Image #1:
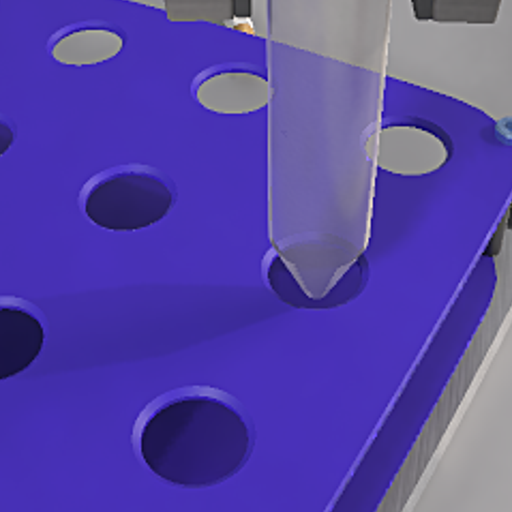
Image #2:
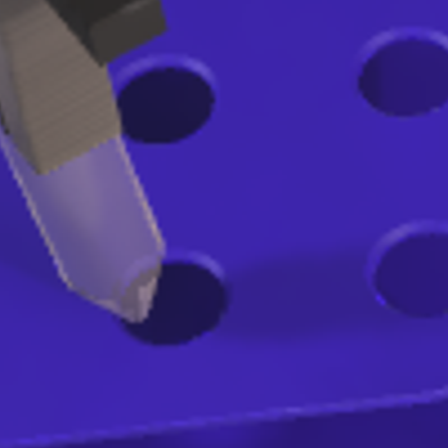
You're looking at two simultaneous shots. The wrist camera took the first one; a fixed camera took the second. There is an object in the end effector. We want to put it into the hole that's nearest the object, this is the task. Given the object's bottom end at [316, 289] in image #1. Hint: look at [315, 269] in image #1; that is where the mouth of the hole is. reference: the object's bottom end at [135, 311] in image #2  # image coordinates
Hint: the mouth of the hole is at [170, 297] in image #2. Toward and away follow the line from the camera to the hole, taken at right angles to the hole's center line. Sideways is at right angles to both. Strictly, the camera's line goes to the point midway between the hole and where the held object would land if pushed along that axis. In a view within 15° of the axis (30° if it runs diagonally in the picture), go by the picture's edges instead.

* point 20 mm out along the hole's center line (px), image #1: [318, 171]
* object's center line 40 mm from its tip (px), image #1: [325, 79]
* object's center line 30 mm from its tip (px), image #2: [77, 176]
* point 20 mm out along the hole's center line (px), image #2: [140, 206]
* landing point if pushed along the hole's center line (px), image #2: [137, 316]
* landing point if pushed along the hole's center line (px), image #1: [315, 294]

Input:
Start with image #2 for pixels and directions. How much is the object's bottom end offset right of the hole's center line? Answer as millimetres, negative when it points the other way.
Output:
-5.1

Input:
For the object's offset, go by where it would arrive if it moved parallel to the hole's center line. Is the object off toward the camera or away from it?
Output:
toward

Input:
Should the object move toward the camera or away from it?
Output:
away

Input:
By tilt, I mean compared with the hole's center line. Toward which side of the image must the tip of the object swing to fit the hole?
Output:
Left

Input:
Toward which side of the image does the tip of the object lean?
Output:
Right

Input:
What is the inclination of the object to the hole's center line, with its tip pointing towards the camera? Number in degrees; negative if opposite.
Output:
-1
